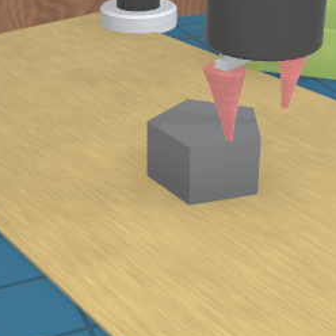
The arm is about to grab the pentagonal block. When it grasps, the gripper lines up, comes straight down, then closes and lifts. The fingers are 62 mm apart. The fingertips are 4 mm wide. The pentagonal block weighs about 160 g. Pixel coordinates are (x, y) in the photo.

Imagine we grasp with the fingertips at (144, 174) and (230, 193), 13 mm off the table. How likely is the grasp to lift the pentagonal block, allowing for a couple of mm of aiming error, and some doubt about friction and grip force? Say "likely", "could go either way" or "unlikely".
unlikely
